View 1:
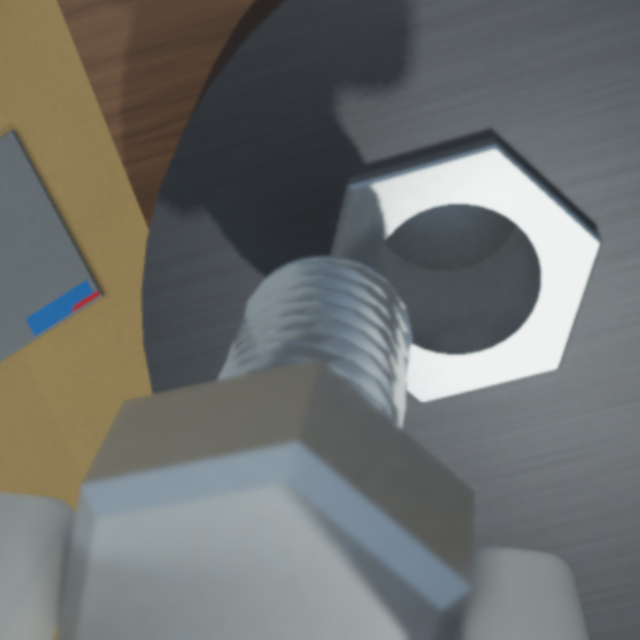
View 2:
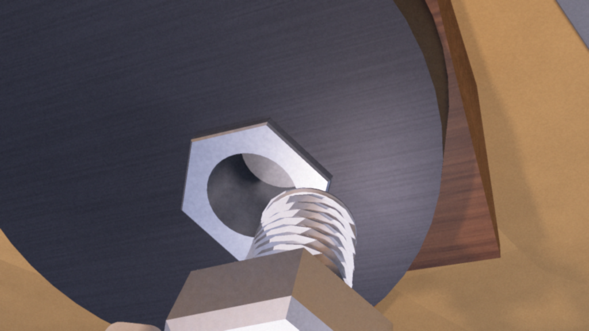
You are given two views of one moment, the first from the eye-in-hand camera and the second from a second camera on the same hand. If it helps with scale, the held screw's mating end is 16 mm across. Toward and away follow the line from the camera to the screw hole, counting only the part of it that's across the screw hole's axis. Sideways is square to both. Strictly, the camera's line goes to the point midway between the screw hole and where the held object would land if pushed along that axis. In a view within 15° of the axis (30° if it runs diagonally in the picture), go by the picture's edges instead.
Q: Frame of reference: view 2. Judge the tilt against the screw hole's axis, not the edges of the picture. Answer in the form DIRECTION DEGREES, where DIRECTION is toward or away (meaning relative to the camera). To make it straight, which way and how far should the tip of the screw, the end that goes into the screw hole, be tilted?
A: toward 3
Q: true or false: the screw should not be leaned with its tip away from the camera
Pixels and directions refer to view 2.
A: true
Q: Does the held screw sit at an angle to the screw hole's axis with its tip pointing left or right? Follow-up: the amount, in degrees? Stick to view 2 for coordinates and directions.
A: left, 4°
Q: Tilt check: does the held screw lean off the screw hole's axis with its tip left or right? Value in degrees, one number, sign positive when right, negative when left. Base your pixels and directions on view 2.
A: -4
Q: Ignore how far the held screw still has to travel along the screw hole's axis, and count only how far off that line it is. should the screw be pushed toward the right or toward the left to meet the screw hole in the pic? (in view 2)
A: toward the left
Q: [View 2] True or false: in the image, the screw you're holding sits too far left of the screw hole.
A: False
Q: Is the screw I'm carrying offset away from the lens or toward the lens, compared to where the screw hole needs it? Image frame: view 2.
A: It's offset toward the lens.
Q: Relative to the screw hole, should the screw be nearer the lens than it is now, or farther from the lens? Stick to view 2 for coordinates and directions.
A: Farther
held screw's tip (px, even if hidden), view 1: (328, 328)
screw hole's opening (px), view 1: (457, 281)
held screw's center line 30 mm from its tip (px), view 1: (276, 533)
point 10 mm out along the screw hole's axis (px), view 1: (463, 328)
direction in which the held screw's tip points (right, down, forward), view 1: [0.14, -0.41, 0.90]
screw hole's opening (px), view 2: (252, 196)
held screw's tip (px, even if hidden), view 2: (309, 229)
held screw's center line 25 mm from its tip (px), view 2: (285, 323)
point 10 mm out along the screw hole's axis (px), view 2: (234, 224)
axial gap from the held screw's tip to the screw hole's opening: 9.7 mm
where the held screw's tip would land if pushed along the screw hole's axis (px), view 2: (321, 201)
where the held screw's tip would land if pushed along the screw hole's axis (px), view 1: (331, 283)
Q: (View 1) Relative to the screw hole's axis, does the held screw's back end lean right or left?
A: left
